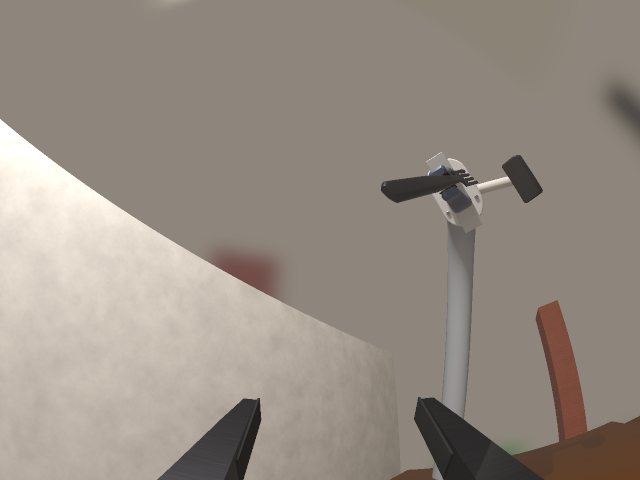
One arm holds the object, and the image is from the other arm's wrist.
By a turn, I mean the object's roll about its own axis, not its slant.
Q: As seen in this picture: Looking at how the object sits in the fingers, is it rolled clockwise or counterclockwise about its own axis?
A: Counterclockwise
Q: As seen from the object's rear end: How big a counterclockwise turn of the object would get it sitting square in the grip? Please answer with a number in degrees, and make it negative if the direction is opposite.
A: 19
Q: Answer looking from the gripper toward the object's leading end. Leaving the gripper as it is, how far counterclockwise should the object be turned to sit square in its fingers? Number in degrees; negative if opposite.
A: 19
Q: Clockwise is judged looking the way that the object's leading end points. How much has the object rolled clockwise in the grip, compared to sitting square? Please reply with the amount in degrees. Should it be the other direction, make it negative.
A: 19
